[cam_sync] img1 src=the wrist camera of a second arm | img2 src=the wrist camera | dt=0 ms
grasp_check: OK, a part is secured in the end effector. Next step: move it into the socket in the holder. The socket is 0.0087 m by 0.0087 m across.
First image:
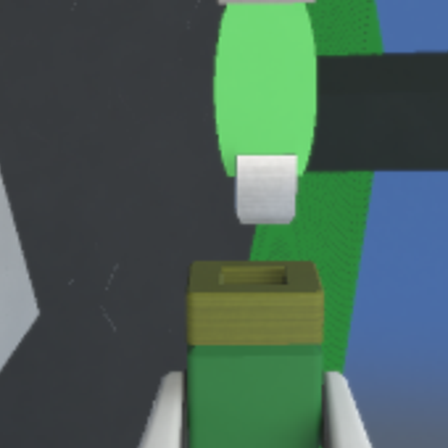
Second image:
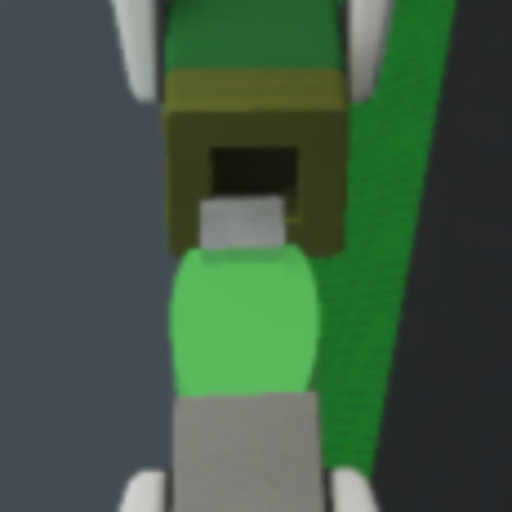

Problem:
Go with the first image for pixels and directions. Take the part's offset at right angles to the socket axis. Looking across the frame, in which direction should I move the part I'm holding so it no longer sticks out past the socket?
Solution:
To the left.
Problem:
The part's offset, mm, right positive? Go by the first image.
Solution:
1 mm
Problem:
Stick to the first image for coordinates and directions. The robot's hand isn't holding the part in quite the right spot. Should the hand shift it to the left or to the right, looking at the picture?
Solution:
It should shift it to the left.
